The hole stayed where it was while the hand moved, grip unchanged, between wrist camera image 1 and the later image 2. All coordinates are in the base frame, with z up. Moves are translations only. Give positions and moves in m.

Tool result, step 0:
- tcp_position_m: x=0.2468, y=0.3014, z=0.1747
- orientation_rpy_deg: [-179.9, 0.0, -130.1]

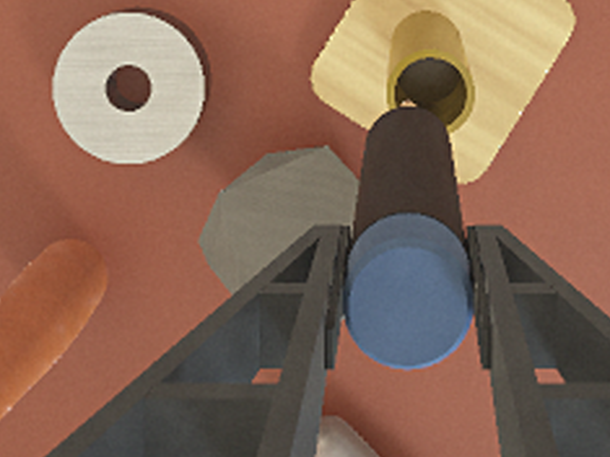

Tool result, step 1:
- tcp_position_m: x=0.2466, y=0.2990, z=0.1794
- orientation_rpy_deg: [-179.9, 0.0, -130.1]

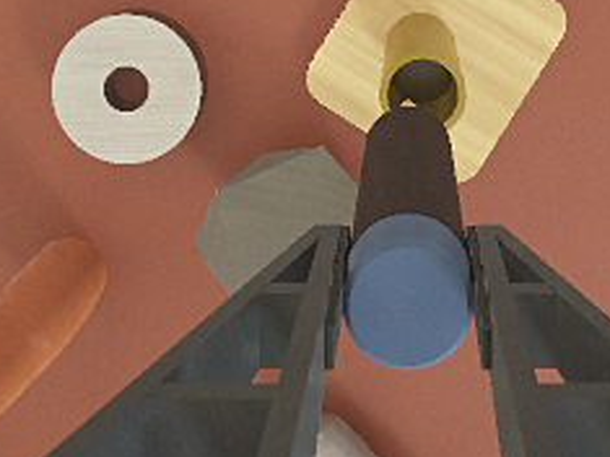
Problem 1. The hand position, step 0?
x=0.2468, y=0.3014, z=0.1747
